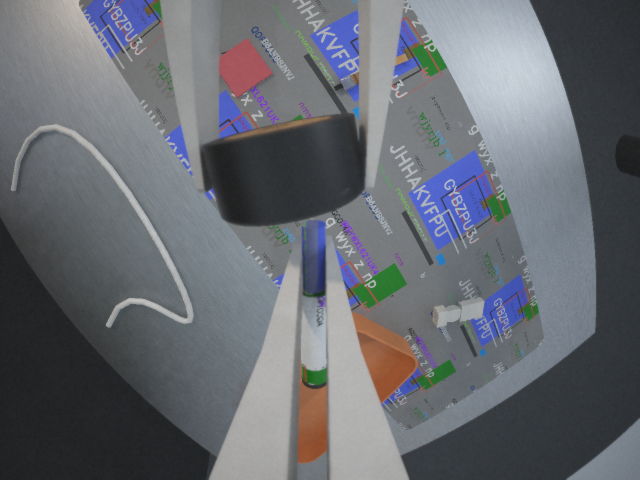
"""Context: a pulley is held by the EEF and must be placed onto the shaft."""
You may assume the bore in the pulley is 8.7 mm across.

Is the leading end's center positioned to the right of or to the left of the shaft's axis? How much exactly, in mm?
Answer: left, 6.4 mm

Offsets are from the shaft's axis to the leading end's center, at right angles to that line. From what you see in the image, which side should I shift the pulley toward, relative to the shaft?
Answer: The right

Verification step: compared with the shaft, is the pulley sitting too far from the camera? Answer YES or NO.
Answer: NO

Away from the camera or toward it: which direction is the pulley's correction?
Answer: Away from the camera.
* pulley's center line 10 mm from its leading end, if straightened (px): (291,161)
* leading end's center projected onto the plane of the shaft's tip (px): (293,248)
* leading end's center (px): (292,198)
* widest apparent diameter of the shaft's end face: 24 px
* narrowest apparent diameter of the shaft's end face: 9 px
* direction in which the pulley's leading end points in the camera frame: [0.17, 0.90, 0.40]

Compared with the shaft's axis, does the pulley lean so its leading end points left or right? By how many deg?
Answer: right, 9.9°

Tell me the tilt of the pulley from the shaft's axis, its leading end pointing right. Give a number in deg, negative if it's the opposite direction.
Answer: 9.9
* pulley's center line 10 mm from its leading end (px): (284,162)
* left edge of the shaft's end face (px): (301,224)
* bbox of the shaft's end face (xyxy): [301, 219, 325, 228]
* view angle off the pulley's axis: 74.4°
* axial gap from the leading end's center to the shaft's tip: 15.1 mm
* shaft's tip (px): (313,224)
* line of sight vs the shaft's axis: 68.9°
